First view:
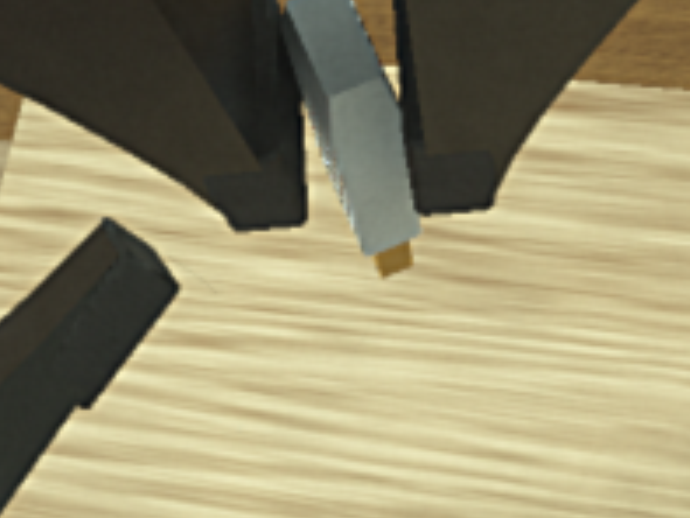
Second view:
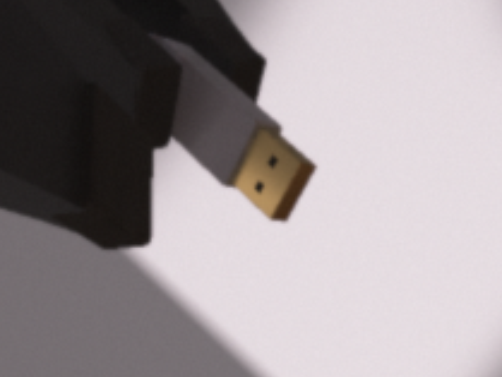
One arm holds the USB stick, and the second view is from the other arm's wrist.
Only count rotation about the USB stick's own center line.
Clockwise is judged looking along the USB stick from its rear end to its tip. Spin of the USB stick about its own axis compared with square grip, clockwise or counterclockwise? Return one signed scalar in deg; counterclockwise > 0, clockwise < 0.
19
